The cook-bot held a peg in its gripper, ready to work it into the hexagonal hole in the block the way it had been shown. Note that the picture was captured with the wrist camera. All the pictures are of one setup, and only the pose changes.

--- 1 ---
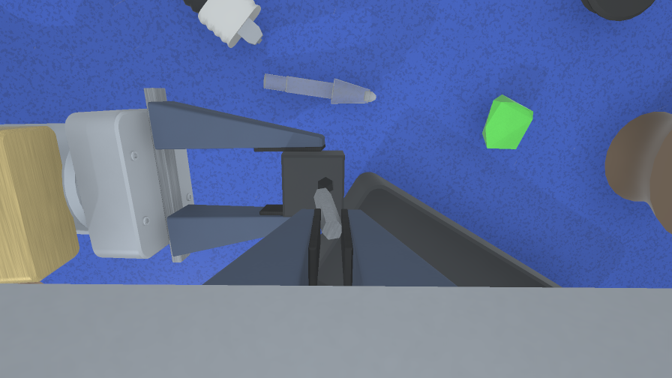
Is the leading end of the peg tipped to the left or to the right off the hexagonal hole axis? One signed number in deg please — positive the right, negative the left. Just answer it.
-5
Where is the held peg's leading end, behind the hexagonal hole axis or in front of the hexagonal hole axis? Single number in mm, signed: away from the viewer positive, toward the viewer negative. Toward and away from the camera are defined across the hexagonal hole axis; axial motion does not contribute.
-0.2
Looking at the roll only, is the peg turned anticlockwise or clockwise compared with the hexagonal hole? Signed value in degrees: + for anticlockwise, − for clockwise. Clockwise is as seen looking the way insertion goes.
-22
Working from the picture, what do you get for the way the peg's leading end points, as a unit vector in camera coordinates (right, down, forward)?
[-0.13, -0.32, 0.94]

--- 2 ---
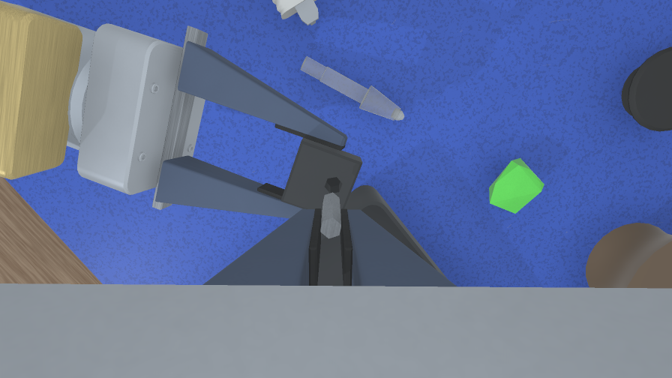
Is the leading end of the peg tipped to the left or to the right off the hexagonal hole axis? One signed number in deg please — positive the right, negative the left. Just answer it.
0
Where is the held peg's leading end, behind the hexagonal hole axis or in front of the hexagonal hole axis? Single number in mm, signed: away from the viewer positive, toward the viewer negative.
3.6
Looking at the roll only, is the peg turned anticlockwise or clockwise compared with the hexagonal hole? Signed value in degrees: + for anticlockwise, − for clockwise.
9
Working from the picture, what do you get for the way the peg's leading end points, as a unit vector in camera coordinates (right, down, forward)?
[-0.01, -0.24, 0.97]

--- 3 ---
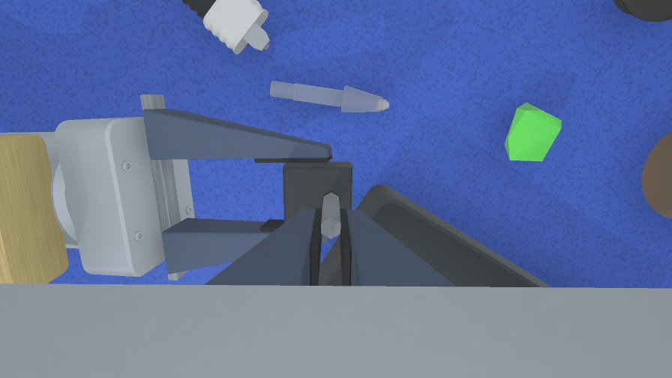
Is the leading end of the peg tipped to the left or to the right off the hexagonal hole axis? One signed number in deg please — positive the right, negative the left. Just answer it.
0
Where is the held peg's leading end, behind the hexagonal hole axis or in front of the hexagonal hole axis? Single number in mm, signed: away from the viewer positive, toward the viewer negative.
0.0
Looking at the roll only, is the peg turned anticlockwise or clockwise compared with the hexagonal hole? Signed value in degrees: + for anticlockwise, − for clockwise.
0
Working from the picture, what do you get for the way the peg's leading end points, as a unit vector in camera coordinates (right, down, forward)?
[-0.01, -0.24, 0.97]

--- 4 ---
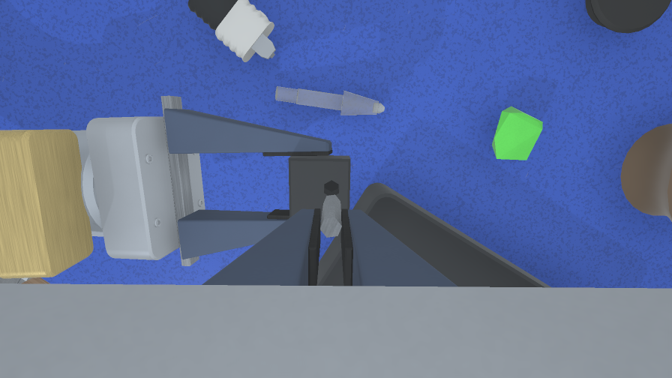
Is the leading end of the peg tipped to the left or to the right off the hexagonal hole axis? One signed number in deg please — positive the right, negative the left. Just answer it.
1
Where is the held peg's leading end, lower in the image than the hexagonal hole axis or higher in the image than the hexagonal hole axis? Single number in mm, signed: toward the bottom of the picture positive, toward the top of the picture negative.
2.3
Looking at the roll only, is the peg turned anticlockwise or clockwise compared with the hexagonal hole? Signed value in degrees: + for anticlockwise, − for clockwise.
-21
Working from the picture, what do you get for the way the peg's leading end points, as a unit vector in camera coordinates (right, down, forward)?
[0.00, -0.21, 0.98]

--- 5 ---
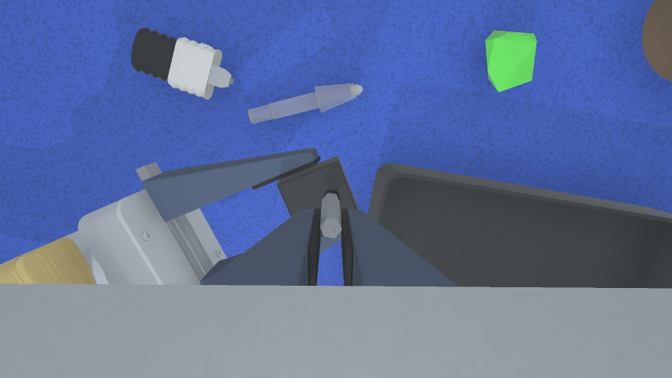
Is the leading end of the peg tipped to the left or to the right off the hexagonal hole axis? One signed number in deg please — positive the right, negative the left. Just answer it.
0
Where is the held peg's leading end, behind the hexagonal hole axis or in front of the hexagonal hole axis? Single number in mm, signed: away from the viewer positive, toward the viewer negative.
-0.1
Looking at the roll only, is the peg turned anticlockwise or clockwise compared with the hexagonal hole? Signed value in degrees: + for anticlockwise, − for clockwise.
0
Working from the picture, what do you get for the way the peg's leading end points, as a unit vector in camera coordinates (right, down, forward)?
[-0.01, -0.24, 0.97]

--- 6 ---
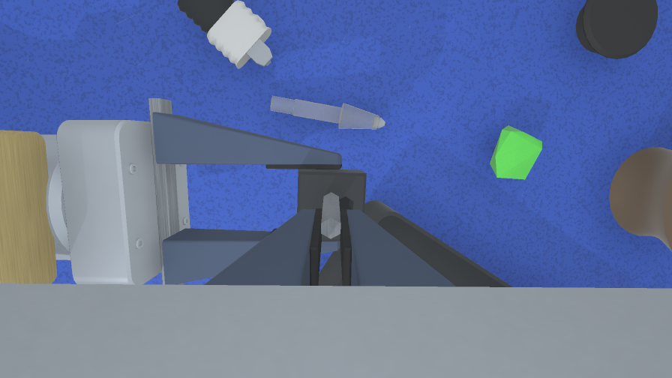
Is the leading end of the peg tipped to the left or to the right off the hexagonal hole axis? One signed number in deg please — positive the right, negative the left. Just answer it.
5
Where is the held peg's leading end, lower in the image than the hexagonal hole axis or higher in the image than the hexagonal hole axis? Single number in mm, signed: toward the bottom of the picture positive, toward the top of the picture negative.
-2.7
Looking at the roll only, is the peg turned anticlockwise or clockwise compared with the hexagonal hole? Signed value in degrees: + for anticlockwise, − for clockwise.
2
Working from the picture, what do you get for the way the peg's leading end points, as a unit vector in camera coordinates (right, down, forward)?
[-0.01, -0.24, 0.97]

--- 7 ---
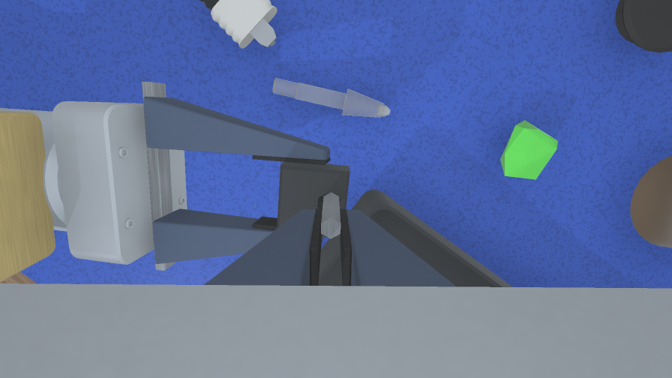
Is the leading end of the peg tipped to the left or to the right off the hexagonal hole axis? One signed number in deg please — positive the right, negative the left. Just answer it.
0
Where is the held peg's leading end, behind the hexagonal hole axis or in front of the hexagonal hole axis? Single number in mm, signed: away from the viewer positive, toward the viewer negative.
-1.3
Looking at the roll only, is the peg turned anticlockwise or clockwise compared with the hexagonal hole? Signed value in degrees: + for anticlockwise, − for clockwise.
5
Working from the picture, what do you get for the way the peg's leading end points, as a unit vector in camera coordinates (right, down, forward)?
[-0.01, -0.24, 0.97]

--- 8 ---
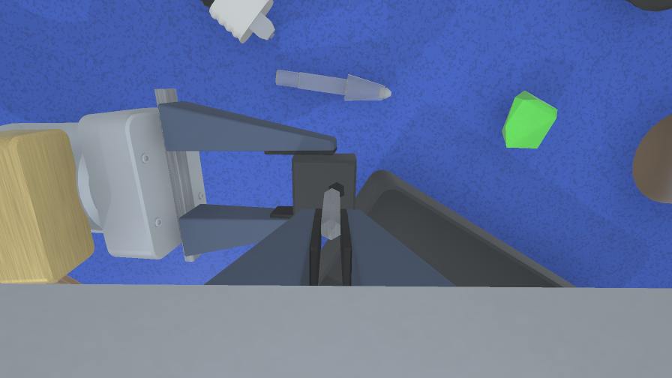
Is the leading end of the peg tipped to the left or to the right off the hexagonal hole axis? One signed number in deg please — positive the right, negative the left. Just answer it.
1
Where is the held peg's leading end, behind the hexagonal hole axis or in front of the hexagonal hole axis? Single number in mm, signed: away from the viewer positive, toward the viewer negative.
-1.7
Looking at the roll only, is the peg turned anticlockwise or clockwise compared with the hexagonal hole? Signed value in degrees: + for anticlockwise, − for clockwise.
3
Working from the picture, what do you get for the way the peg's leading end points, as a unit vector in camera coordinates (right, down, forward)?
[0.01, -0.31, 0.95]
